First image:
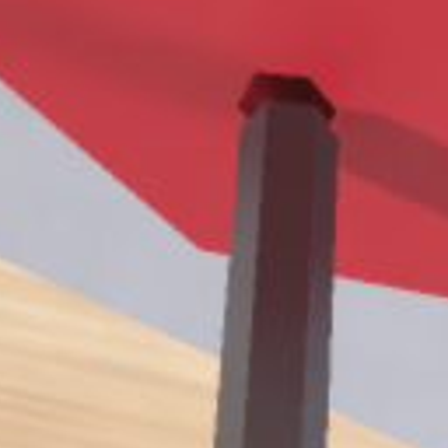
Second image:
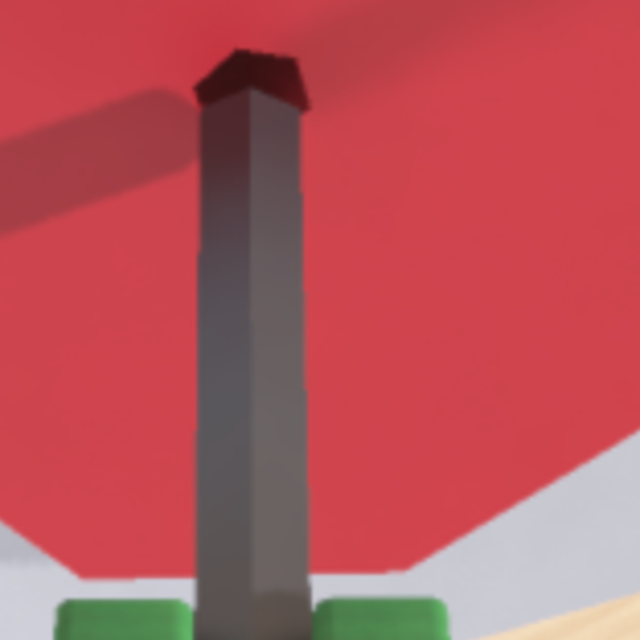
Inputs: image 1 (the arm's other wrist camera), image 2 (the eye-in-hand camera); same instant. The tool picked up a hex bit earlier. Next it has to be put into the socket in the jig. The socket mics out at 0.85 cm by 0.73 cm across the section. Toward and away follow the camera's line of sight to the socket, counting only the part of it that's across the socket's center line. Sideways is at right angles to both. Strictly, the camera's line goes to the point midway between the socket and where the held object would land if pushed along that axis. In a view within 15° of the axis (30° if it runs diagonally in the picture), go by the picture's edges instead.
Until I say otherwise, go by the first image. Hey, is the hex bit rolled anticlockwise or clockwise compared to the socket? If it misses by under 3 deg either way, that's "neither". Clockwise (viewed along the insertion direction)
clockwise
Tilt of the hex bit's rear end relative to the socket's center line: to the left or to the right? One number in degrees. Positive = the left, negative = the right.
-11
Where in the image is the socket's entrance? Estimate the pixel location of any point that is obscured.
[289, 111]
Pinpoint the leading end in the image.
[289, 131]
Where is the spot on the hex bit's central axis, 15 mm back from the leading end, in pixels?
[281, 270]
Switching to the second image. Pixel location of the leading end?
[250, 125]
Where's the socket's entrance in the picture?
[251, 98]
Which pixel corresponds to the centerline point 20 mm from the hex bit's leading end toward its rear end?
[251, 362]
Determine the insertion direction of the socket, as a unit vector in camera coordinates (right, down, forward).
[-0.21, -0.77, 0.61]
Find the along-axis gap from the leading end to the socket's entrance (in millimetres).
2.3
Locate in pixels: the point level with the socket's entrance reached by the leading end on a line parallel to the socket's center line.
[244, 104]
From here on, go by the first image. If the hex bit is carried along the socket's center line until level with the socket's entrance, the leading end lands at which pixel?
[297, 112]
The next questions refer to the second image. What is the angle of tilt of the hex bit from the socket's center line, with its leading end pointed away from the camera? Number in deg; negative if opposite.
-5
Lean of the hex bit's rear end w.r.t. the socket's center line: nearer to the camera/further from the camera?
further
